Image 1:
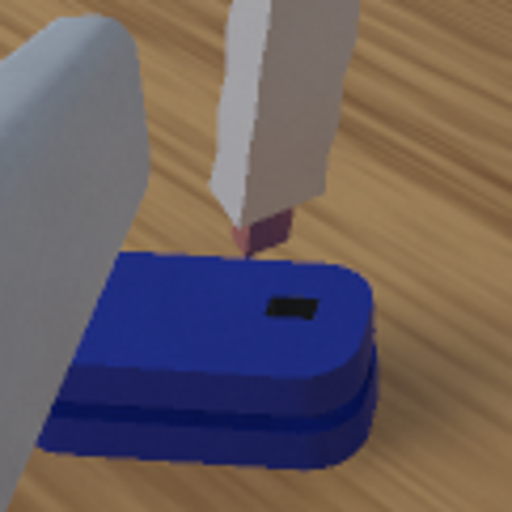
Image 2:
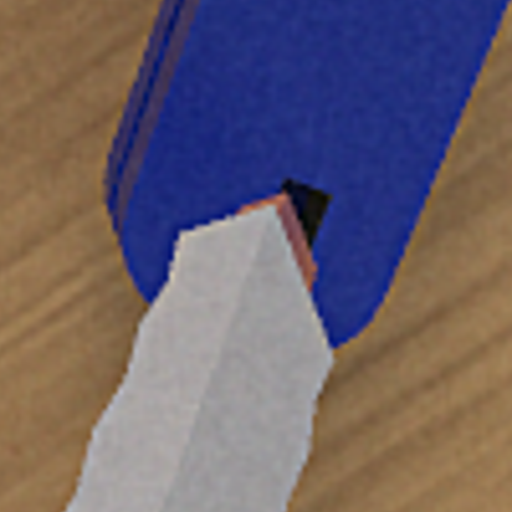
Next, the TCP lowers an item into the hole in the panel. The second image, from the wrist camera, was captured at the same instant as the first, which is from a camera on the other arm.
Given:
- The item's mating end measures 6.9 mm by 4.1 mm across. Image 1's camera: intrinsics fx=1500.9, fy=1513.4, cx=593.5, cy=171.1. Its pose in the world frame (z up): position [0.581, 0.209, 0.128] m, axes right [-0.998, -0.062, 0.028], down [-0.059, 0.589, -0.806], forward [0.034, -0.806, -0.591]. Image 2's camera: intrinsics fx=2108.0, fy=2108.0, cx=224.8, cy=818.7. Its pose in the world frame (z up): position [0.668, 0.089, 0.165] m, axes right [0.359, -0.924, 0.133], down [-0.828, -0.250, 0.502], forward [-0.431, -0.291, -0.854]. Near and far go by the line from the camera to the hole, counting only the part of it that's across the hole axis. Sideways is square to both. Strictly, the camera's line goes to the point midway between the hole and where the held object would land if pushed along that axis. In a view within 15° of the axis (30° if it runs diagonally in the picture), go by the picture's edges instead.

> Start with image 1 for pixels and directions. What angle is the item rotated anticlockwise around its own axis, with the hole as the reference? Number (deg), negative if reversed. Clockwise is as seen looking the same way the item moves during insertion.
43

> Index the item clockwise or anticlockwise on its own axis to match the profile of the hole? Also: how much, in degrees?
43° clockwise

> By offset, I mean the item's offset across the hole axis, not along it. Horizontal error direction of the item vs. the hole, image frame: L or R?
L

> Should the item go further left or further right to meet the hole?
right
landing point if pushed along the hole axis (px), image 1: (271, 329)
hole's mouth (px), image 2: (293, 225)
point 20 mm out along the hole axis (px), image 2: (332, 289)
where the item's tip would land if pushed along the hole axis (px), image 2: (249, 186)

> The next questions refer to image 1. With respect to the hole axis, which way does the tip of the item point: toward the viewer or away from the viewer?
away

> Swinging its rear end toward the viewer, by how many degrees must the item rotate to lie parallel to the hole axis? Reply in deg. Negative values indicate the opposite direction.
-17
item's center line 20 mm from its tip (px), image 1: (273, 149)
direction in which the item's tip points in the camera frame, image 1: [-0.26, 0.62, 0.74]
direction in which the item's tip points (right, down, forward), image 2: [0.16, -0.62, 0.76]

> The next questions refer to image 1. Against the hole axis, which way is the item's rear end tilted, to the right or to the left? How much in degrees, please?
10° right

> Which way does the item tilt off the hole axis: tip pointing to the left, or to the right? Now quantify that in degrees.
10° left
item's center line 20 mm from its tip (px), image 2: (240, 347)
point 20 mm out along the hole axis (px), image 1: (279, 201)
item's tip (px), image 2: (279, 237)
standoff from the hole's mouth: 16.9 mm
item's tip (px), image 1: (259, 239)
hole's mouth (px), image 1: (292, 307)

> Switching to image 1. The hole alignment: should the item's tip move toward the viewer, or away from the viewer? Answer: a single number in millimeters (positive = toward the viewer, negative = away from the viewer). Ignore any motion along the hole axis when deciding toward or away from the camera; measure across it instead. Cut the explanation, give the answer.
-4.2

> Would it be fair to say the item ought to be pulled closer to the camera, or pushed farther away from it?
pushed

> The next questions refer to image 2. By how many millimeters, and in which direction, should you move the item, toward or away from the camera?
5.2 mm away from the camera
